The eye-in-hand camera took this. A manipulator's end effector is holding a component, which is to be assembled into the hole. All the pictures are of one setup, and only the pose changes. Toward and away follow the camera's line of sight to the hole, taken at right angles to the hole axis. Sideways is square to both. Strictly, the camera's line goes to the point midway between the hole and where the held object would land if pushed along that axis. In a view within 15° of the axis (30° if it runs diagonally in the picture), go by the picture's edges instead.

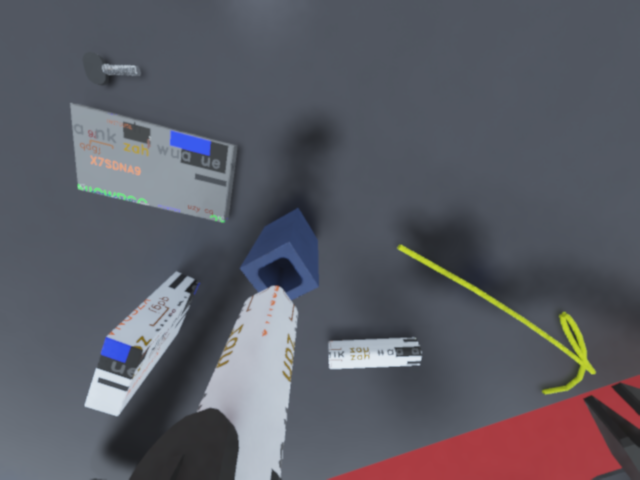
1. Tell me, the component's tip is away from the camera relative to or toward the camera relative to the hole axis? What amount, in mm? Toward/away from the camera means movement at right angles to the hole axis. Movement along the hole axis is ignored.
Toward, 0.3 mm

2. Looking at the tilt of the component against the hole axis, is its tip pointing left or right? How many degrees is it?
0°

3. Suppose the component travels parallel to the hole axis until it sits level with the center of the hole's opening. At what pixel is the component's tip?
(279, 277)

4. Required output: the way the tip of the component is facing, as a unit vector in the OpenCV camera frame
[-0.01, -0.37, 0.93]

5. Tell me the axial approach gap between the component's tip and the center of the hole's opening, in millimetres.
23.9 mm

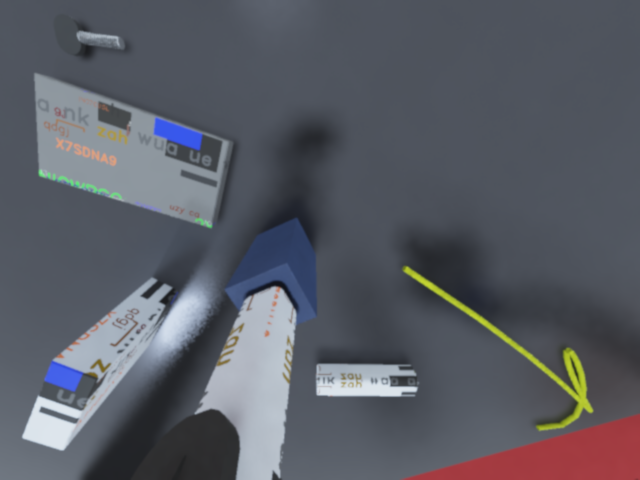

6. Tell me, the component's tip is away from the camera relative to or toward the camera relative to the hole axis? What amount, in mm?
0.0 mm

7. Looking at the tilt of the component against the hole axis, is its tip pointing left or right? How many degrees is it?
0°

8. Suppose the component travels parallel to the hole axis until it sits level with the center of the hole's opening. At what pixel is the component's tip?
(271, 304)

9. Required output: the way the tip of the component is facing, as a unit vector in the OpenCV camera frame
[-0.02, -0.36, 0.93]

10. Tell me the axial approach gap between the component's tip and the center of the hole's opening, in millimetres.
2.4 mm

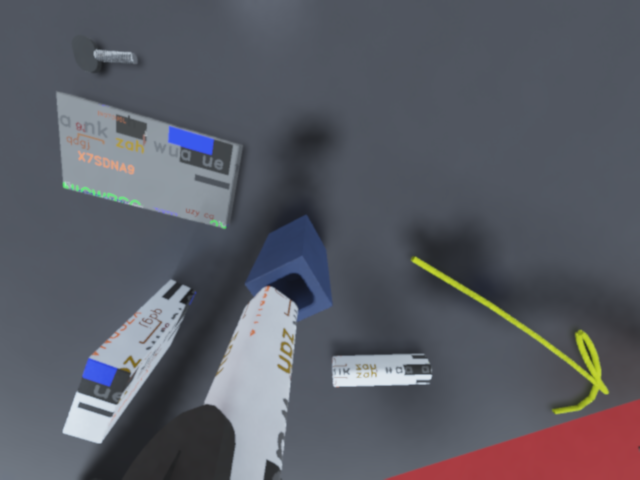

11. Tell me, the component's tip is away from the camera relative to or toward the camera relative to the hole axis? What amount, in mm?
Away, 1.7 mm

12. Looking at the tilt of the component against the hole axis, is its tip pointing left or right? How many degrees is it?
0°

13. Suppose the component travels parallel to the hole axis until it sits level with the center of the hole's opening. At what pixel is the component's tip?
(274, 296)

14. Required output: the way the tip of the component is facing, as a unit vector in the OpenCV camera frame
[-0.02, -0.36, 0.93]

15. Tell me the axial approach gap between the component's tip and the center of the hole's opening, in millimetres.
8.7 mm

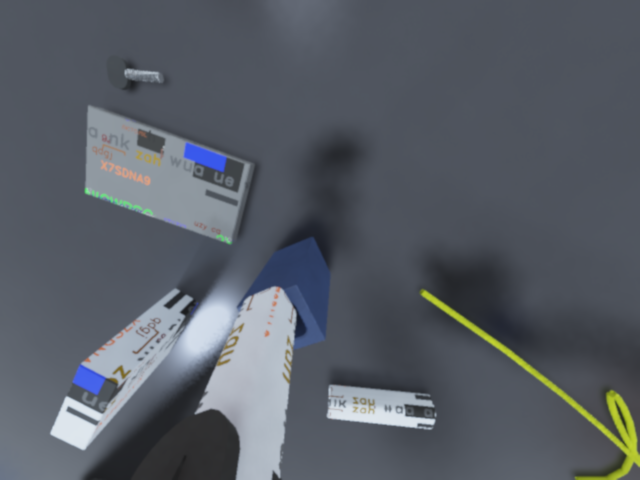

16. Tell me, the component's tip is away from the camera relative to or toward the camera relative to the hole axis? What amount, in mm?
Toward, 6.9 mm

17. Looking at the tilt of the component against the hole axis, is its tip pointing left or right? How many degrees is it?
Left, 6°

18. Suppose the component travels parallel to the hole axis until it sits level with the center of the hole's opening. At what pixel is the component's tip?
(271, 305)

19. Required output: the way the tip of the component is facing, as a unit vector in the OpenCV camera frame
[-0.02, -0.36, 0.93]

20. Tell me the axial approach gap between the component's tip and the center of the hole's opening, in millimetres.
1.3 mm

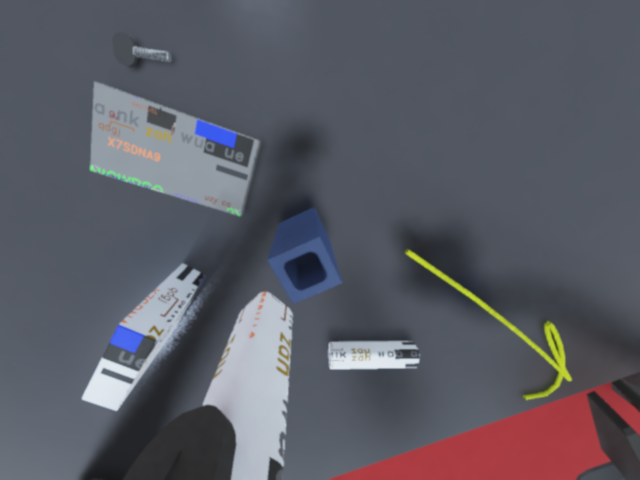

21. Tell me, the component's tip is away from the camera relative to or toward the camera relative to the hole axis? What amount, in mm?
Away, 7.4 mm

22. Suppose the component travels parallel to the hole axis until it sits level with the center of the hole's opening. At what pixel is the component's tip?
(273, 282)

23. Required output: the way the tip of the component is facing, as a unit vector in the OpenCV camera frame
[-0.07, -0.31, 0.95]

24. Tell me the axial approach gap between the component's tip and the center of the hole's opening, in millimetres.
25.7 mm

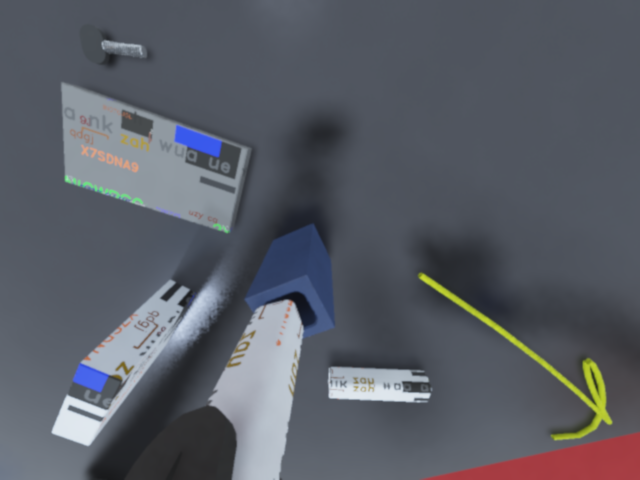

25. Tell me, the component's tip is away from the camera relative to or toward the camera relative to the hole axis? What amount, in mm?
Away, 2.7 mm

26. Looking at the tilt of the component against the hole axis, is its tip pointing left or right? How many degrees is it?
Right, 3°

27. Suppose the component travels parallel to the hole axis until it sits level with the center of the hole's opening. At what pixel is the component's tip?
(280, 317)

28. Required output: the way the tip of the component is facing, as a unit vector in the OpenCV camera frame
[0.03, -0.26, 0.96]

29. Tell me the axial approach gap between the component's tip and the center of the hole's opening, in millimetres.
2.0 mm

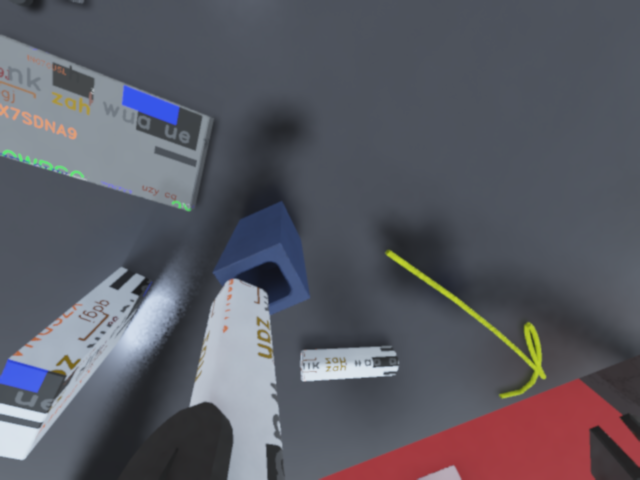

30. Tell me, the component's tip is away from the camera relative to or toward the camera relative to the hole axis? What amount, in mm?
Away, 6.7 mm

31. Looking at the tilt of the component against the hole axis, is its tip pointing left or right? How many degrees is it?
Left, 7°

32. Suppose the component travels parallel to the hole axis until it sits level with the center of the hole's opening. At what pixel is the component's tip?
(240, 297)

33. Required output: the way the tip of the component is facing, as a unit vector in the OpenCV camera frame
[-0.24, -0.41, 0.88]

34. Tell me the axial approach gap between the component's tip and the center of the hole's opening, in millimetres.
2.1 mm

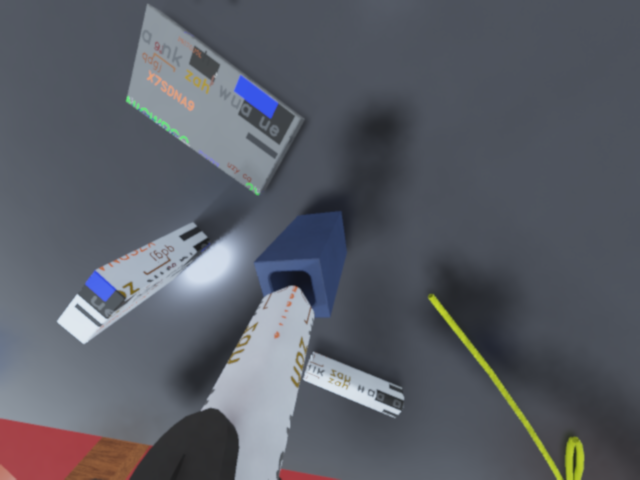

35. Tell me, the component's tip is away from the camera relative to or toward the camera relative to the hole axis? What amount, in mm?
Away, 2.8 mm

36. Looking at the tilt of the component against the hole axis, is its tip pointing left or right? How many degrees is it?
Left, 4°

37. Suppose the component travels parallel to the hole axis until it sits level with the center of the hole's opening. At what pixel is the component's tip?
(293, 297)

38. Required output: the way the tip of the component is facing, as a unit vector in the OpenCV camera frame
[0.12, -0.38, 0.92]

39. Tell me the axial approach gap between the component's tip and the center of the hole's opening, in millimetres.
6.3 mm
